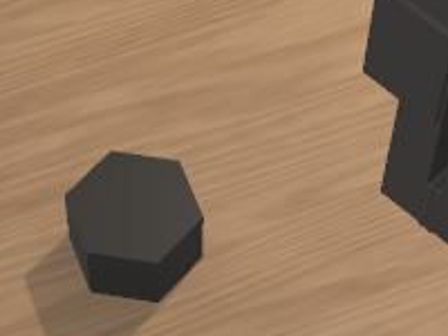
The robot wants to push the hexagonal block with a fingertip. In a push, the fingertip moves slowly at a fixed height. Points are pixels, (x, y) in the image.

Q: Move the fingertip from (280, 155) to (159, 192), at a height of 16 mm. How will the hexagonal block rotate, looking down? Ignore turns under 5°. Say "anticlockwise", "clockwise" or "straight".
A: anticlockwise
